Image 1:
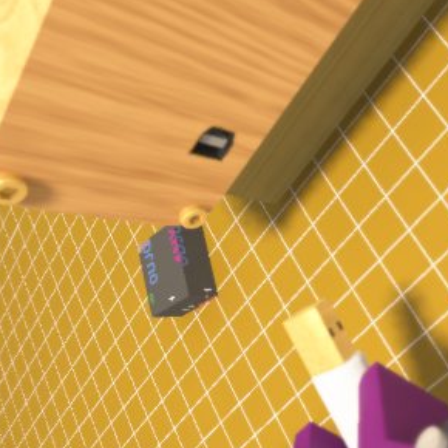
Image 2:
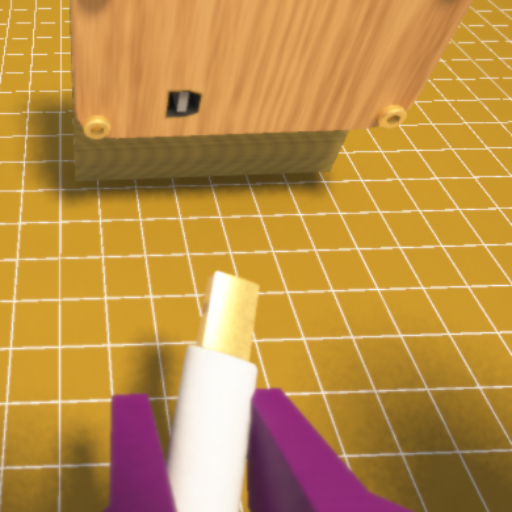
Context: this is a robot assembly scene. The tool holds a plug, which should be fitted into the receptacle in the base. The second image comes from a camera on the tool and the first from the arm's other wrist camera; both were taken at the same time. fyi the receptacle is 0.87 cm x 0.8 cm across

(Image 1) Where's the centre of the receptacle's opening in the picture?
[214, 143]
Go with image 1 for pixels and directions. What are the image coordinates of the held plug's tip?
[307, 308]
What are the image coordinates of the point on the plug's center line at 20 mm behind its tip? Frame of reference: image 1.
[355, 399]
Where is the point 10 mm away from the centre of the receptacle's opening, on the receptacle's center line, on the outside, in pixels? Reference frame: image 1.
[233, 175]
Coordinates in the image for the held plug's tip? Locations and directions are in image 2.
[233, 279]
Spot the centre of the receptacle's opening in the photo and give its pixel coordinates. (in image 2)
[183, 104]
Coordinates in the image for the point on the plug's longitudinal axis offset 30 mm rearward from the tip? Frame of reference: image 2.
[201, 486]
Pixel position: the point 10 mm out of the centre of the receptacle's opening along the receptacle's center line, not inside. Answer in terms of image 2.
[192, 133]
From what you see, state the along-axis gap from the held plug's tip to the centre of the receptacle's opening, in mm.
45.9 mm
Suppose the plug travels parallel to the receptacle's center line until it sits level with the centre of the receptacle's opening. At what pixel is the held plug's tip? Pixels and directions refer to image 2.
[182, 101]
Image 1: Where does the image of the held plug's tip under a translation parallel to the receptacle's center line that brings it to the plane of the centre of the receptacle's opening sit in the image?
[210, 143]
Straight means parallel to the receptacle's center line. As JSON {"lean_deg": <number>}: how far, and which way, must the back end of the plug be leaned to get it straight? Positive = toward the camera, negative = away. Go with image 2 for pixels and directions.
{"lean_deg": 16.4}
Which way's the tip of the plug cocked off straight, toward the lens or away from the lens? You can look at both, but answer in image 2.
Toward
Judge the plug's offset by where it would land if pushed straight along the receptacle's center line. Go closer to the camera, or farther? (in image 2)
Farther.
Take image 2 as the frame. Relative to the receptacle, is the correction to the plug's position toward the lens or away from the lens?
Away from the lens
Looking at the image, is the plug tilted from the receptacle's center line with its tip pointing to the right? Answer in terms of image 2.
yes
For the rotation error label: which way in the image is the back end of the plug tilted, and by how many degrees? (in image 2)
Left, 25.2°
